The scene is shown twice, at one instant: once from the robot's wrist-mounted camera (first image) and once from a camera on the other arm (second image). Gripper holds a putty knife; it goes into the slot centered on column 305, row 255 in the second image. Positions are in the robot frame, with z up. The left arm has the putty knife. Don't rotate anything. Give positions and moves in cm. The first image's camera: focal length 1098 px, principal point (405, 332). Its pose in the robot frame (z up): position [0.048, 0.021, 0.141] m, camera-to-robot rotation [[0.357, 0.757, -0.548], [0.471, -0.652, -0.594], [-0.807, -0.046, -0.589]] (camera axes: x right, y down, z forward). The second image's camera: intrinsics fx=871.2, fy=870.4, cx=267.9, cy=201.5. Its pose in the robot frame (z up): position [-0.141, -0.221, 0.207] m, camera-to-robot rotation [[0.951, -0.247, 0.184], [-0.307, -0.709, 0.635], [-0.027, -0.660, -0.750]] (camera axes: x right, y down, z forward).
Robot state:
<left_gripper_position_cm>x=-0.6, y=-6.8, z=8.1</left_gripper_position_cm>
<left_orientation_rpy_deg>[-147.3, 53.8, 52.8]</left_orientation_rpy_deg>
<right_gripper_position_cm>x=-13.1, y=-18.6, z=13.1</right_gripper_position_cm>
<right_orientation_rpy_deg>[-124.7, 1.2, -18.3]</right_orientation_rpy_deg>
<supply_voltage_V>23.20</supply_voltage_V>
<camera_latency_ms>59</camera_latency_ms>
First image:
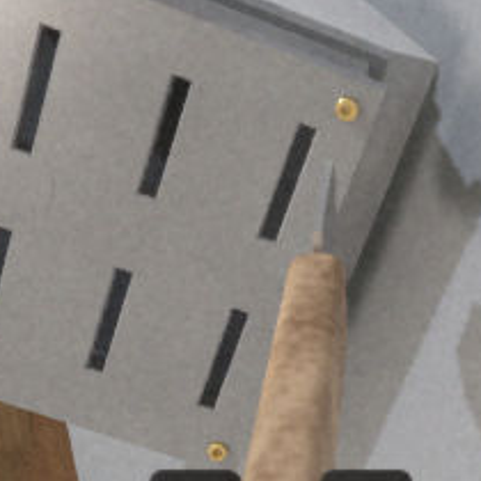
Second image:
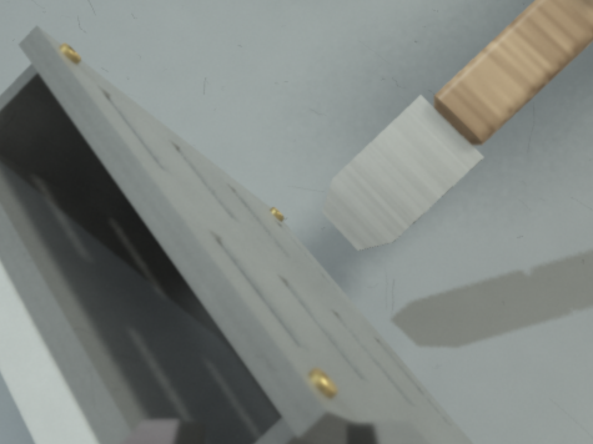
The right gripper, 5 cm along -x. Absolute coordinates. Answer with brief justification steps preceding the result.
Now at x=-13.1, y=-18.6, z=13.1
Move by x=-5.0, y=0.0, z=0.0
x: -13.1 - 5.0 = -18.1
y: -18.6 + 0.0 = -18.6
z: 13.1 + 0.0 = 13.1
Answer: x=-18.1, y=-18.6, z=13.1
